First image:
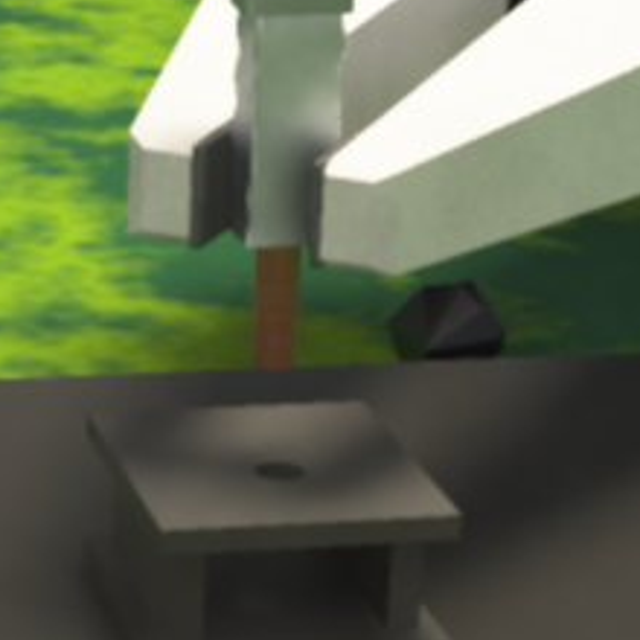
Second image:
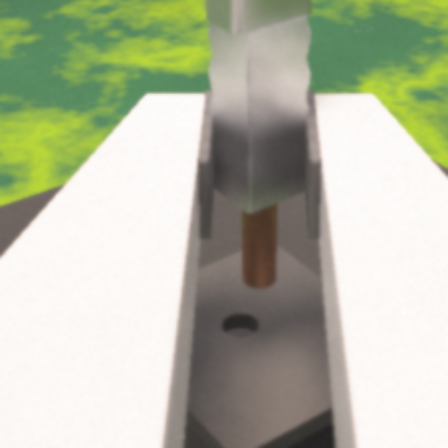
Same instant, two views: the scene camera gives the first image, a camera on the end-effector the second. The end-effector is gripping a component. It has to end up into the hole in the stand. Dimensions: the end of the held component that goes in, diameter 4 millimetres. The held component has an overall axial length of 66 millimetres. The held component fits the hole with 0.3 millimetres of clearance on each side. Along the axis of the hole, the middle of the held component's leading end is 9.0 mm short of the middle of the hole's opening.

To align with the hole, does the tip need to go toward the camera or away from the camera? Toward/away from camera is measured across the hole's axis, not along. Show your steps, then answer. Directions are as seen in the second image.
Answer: The second image: tip at (259, 278), hole at (240, 325)
The first image: tip at (273, 363), hole at (279, 471)
Let g be the gap along the axis, d the offset away from the second image's camera, and s the offset to the right in the second image
s ≈ 2.3 mm
In the second image it looks 5.2 mm out along the axis: 0.79 g + 0.62 d - 0.01 s = 5.2
In the first image it looks 9.7 mm out along the axis: 0.94 g - 0.33 d + 0.12 s = 9.7
Solving: g = 9.0 mm, d = -3.0 mm
Answer: away
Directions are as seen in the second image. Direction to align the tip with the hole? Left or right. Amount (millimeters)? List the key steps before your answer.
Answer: Tip at (259, 278), hole at (240, 325)
Gap along the axis ≈ 9.0 mm
Pushed straight in, it lands at (259, 341)
Its miss has a component of 18.9 px right
Scale that way ≈ 8.3 px/mm
Offset = 18.9 / 8.3 = 2.3 mm
Answer: left, 2.3 mm
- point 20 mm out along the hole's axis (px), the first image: (291, 259)
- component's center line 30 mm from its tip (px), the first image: (290, 38)
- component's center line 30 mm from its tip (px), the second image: (259, 39)
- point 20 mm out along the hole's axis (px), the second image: (239, 182)
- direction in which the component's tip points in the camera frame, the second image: [0.00, 0.91, 0.42]
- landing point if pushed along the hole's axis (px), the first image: (268, 456)
